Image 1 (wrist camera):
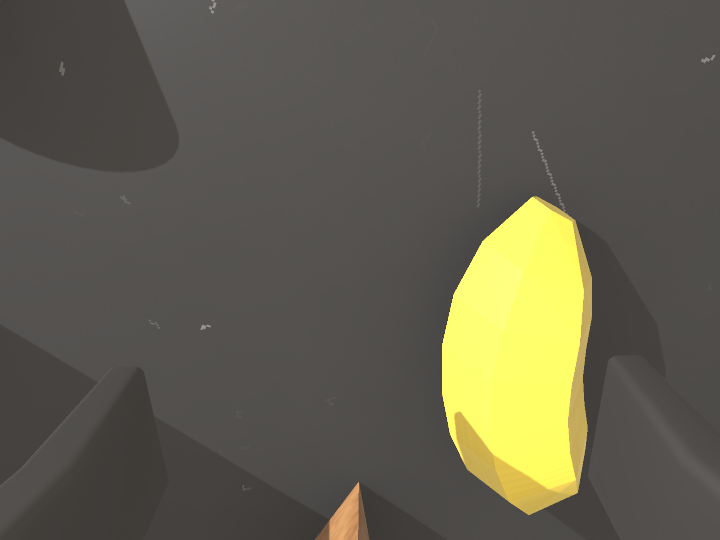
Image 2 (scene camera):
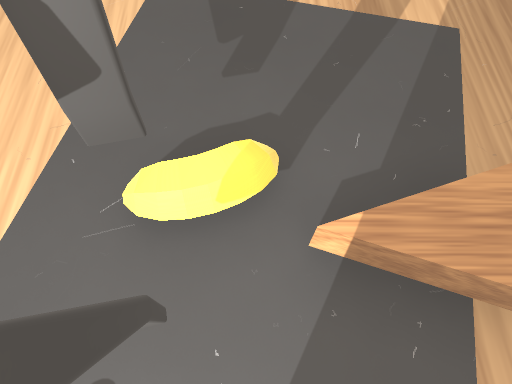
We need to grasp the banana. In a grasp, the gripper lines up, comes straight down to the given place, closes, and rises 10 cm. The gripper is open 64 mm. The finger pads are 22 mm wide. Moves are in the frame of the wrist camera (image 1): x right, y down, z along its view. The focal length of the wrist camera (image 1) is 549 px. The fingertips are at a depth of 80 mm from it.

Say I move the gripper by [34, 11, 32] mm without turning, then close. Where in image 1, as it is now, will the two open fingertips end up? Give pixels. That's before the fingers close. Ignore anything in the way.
[383, 435] and [698, 429]

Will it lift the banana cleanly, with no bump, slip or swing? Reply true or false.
false
